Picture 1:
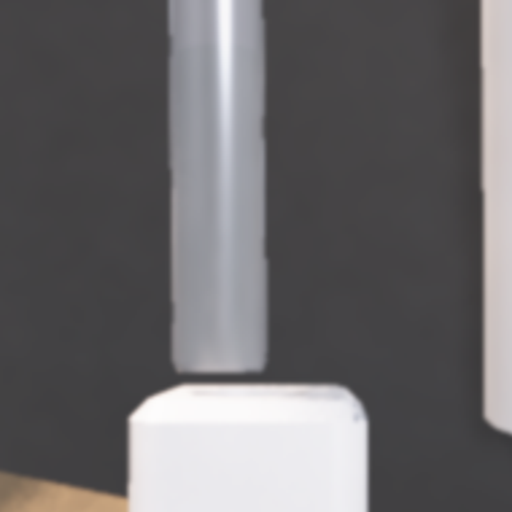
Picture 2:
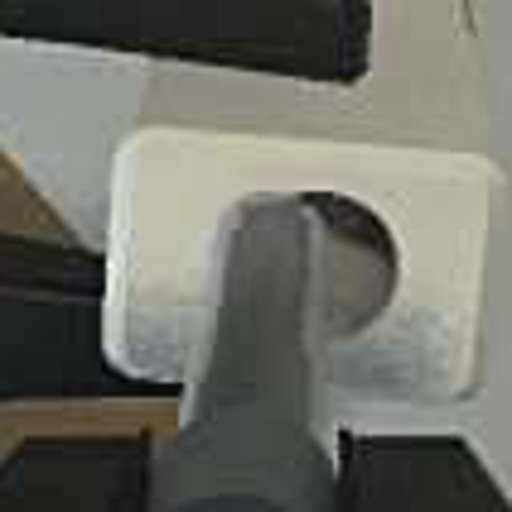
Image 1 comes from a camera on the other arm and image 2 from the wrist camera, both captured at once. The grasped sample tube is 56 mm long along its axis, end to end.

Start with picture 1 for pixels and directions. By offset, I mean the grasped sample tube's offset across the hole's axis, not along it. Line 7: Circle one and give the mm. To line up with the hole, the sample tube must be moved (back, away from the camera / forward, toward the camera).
Back, away from the camera, 4 mm
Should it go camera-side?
No.
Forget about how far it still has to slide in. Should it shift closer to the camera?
No
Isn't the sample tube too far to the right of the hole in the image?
No
